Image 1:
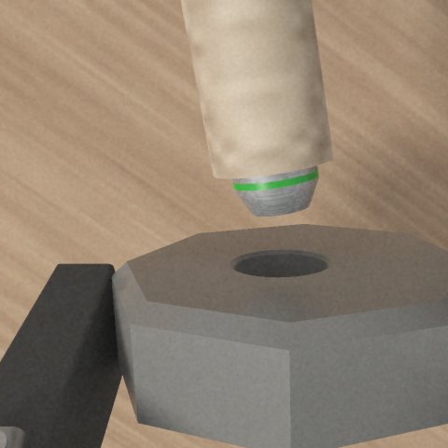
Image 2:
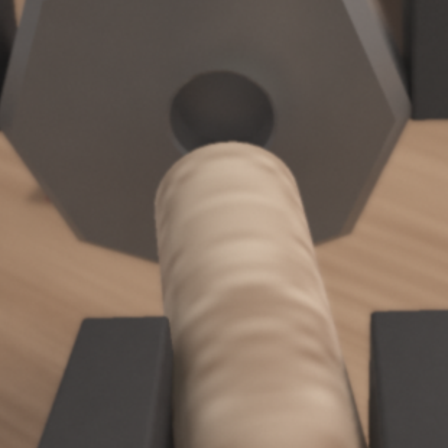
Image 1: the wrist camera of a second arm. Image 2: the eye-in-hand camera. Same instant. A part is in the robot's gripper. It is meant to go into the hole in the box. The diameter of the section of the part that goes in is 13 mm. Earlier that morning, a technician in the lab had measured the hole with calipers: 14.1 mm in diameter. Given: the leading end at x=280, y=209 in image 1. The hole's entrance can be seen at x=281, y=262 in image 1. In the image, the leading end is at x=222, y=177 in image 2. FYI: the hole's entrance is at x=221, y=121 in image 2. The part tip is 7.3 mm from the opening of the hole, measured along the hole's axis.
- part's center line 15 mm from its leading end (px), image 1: x=264, y=110

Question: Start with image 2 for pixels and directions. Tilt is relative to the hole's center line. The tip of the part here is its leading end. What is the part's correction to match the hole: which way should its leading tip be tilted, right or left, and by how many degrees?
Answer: Right, 8 degrees

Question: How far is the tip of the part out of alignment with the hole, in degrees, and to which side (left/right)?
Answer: 8 degrees, left
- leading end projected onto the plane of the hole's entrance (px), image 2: x=225, y=148
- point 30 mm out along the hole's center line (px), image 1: x=277, y=55

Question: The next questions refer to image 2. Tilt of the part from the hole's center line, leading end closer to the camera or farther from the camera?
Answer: farther

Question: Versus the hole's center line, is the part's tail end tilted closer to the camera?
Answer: yes
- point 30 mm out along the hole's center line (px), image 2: x=208, y=255

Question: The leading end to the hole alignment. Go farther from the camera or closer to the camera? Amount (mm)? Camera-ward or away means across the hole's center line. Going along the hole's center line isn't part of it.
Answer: 4.1 mm closer

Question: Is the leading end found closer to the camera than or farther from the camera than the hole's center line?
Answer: farther
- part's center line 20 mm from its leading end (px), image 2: x=238, y=267
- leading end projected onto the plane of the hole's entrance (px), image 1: x=281, y=255
